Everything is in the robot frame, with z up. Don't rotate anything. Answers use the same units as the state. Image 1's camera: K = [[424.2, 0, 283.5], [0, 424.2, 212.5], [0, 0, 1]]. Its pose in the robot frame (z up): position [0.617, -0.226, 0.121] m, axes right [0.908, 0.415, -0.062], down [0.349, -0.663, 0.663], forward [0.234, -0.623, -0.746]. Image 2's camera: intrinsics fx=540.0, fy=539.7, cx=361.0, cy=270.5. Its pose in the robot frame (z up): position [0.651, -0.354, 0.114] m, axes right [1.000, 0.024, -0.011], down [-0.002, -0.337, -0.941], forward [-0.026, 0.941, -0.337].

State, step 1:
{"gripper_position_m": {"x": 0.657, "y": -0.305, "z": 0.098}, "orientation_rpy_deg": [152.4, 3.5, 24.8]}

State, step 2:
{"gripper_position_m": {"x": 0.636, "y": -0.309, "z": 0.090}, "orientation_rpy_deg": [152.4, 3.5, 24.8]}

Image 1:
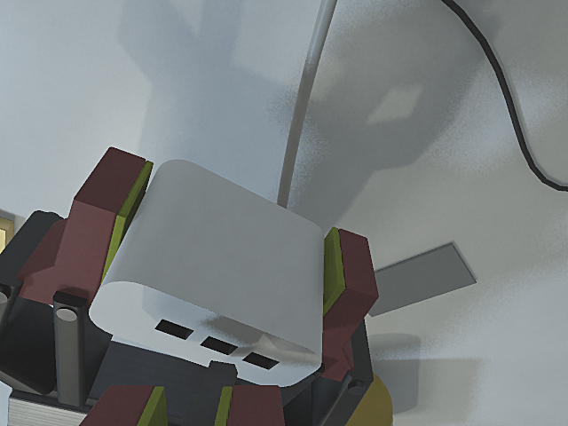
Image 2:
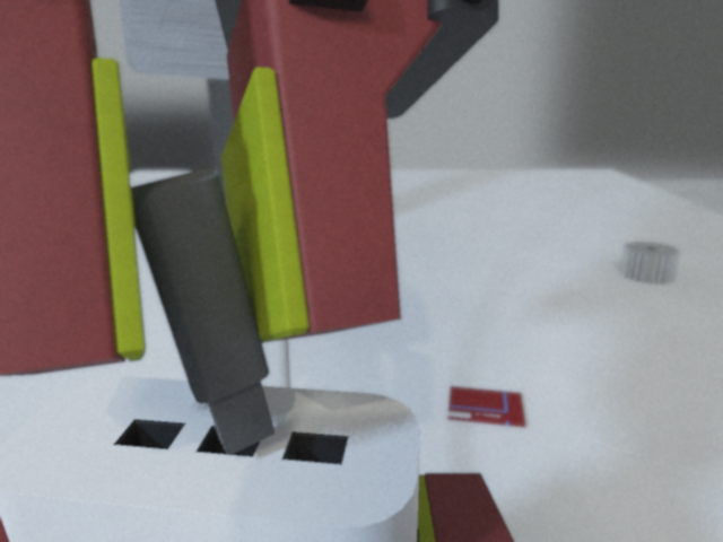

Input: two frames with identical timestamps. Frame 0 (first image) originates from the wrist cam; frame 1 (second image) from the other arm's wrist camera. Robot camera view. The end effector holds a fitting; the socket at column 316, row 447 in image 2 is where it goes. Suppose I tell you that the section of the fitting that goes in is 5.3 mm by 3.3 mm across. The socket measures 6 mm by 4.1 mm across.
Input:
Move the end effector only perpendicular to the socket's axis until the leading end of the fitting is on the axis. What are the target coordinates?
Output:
{"x": 0.643, "y": -0.308, "z": 0.090}

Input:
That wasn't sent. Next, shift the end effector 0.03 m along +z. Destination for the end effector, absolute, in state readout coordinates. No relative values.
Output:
{"x": 0.636, "y": -0.309, "z": 0.120}

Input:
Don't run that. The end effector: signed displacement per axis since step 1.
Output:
{"x": -0.021, "y": -0.004, "z": -0.008}
